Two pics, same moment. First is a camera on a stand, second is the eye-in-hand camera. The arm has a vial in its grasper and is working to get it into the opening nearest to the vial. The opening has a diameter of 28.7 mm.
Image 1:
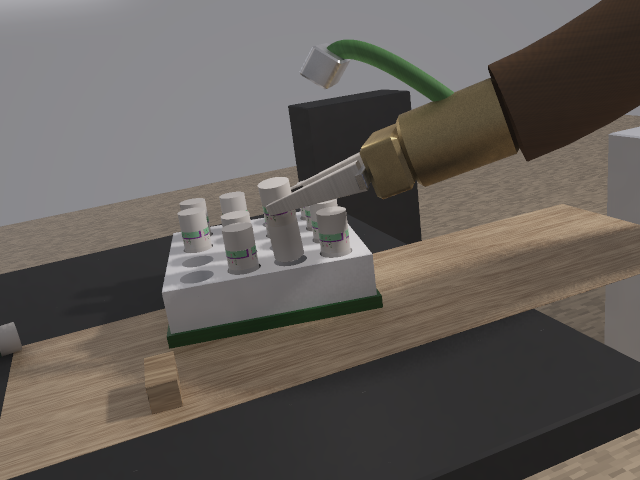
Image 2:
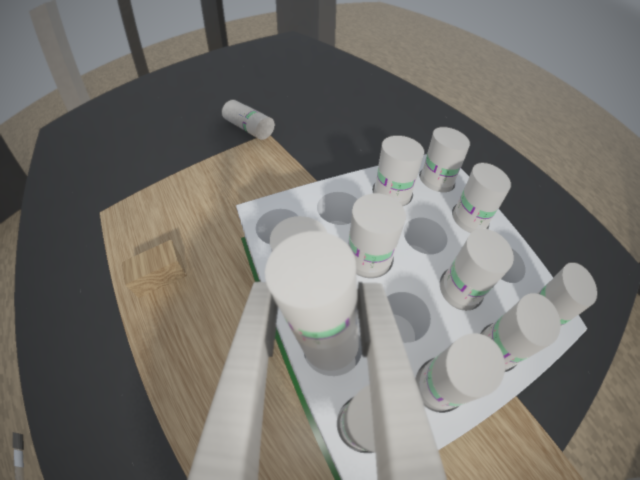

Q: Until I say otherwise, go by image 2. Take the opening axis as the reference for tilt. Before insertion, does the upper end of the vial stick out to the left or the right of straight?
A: left
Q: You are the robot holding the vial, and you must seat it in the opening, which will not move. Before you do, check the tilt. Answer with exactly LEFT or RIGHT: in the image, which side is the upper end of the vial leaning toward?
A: LEFT
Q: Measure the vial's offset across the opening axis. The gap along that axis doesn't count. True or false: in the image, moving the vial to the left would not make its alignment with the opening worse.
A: False
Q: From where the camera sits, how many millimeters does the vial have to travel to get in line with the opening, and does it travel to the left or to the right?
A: 1.0 mm, to the right
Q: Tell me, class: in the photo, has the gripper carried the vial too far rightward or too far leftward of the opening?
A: It has carried it too far leftward.
